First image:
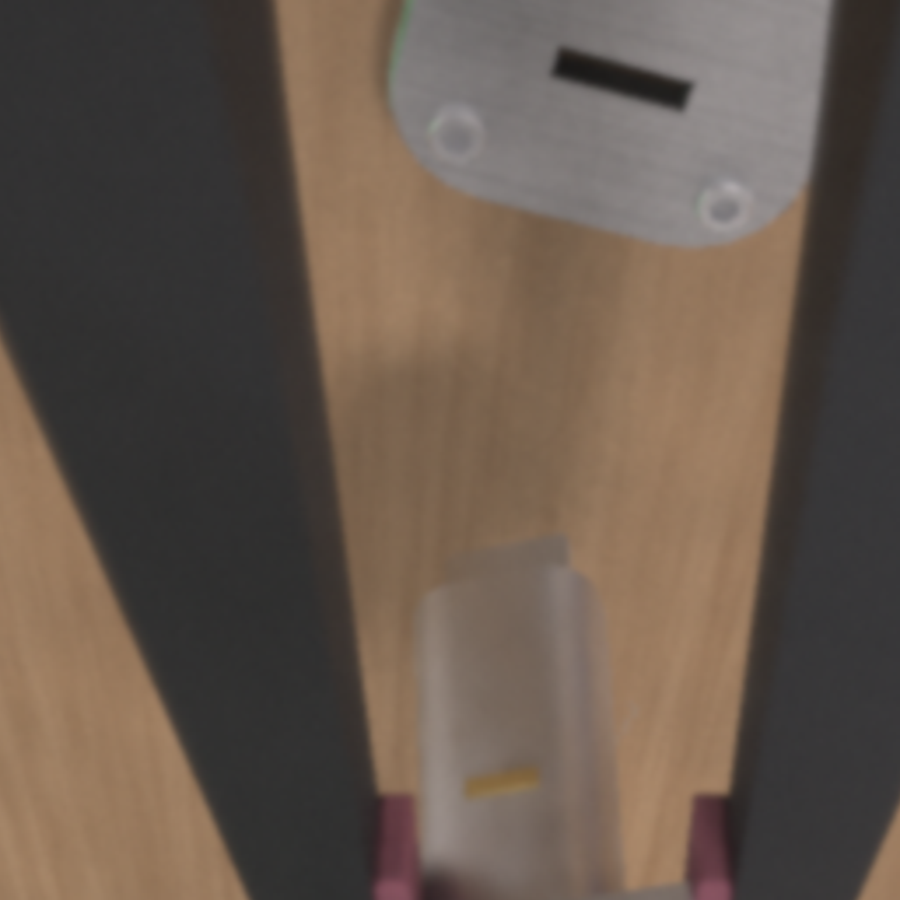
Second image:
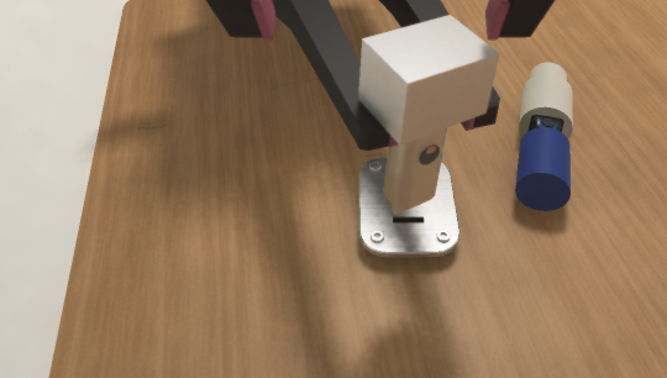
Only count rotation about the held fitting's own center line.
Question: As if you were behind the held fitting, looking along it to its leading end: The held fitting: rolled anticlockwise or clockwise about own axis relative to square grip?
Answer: anticlockwise

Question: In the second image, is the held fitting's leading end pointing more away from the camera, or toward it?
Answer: away

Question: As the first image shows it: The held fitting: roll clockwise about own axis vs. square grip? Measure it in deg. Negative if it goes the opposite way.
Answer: -13

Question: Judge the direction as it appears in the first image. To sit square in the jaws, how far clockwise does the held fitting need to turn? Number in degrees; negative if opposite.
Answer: 13

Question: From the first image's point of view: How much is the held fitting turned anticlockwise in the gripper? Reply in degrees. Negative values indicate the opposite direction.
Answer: 13
